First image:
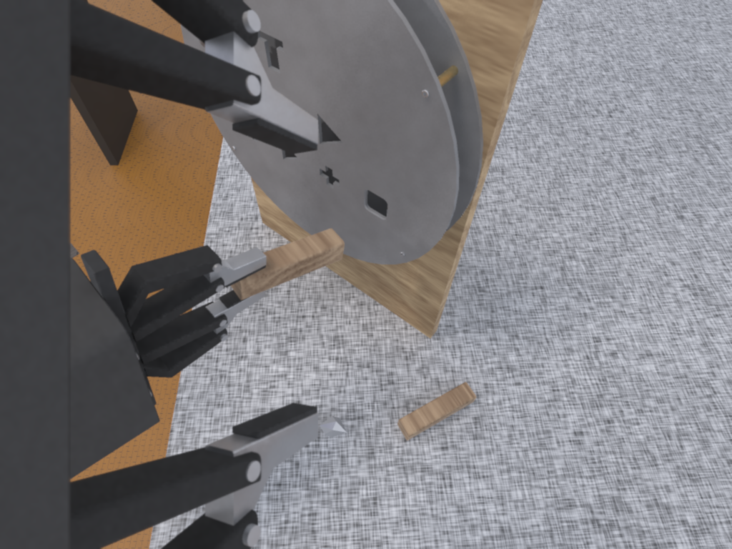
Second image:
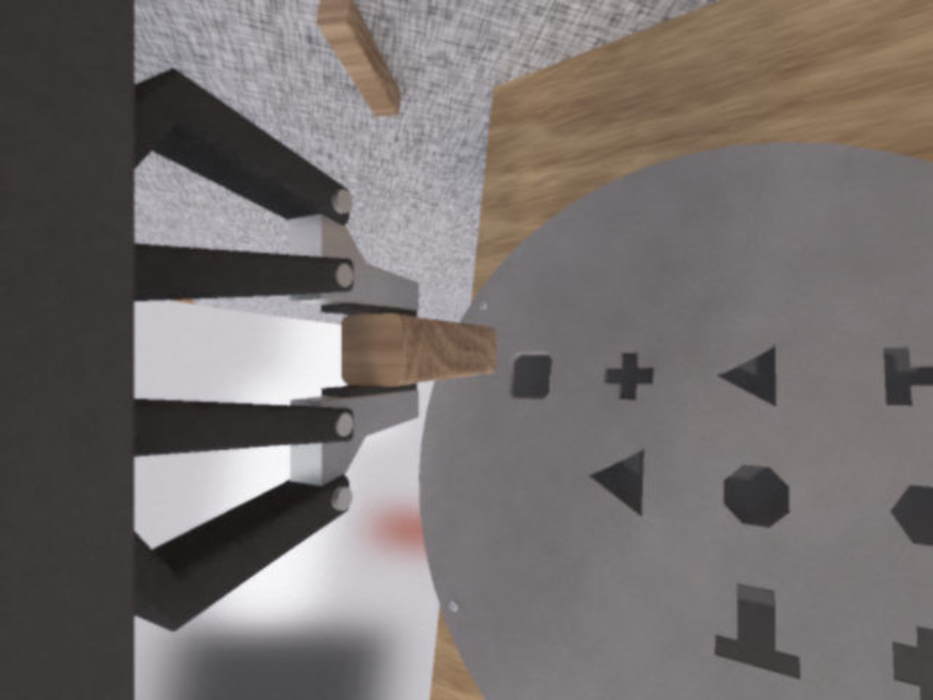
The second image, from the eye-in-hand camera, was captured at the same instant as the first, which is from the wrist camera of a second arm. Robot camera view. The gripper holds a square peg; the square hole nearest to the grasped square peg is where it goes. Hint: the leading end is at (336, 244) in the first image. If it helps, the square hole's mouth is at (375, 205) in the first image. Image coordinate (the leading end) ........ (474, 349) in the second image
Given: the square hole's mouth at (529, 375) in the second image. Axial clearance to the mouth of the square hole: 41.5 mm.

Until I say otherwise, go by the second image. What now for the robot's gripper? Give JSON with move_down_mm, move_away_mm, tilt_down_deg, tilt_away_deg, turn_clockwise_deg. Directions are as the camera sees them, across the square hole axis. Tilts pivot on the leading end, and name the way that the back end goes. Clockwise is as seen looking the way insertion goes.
{"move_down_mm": 1.8, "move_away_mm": -0.7, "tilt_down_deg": -7, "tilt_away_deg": 18, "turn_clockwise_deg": 0}
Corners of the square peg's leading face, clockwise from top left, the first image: (330, 226), (345, 242), (341, 261), (327, 245)
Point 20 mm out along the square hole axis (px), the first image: (357, 222)
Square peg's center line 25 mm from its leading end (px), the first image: (302, 256)
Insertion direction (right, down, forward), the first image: [0.63, -0.64, 0.44]
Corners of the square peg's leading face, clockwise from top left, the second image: (452, 327), (496, 326), (496, 373), (452, 372)
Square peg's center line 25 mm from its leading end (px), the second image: (446, 349)
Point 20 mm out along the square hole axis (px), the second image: (505, 366)
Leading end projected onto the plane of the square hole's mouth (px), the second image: (529, 370)
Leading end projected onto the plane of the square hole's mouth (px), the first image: (375, 207)
